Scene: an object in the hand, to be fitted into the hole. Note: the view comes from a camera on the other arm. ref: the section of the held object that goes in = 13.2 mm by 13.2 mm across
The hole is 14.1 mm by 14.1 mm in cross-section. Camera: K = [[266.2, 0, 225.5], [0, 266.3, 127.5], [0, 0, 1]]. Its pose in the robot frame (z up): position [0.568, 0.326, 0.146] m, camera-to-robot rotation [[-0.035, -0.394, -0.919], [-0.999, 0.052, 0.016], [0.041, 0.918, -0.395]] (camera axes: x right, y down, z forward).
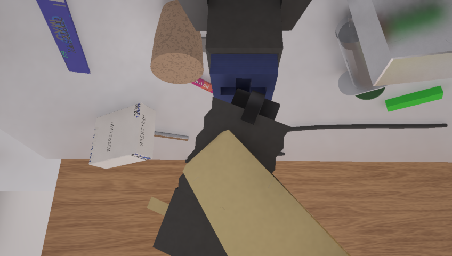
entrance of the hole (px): [243, 91]
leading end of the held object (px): [258, 97]
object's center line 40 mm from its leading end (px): [205, 228]
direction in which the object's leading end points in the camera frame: [0.38, -0.92, 0.06]
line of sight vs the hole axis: 59.7°
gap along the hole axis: 3.8 mm
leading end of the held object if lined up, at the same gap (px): [243, 102]
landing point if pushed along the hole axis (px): [258, 85]
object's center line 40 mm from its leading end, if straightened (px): [261, 249]
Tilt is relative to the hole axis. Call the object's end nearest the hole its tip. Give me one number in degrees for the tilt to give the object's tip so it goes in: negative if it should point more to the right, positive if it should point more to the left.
+22.2°
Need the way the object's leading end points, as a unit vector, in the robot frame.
[0.30, -0.42, -0.85]
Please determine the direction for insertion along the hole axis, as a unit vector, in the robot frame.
[0.01, -0.07, -1.00]
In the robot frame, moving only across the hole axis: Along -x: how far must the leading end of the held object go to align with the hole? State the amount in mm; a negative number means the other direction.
+3.2
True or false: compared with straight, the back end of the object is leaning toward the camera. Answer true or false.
false
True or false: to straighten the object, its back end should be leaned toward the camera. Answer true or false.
true
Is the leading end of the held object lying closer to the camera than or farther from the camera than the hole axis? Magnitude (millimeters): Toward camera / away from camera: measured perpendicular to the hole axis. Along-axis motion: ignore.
closer, 2.9 mm
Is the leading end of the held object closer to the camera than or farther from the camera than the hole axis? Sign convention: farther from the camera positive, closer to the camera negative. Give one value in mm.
-2.9
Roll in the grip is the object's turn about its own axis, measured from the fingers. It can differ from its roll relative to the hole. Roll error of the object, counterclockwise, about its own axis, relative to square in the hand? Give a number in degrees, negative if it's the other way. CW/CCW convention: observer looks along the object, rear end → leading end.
-20.7
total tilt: 27.7°
